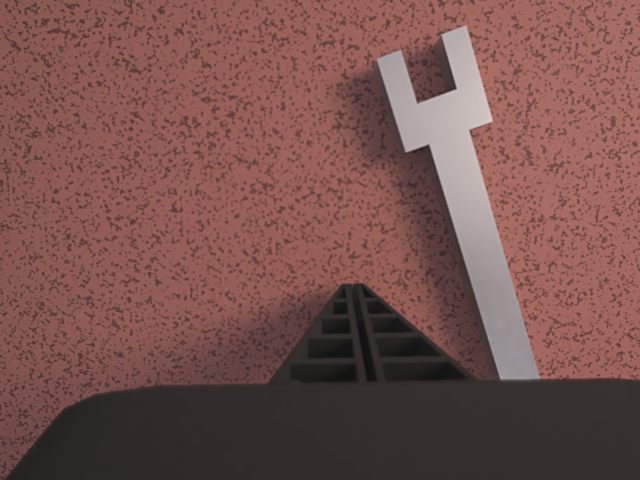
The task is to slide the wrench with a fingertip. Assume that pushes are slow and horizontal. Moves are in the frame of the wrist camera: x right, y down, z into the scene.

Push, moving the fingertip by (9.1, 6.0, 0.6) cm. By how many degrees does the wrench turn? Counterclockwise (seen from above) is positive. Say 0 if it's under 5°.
13
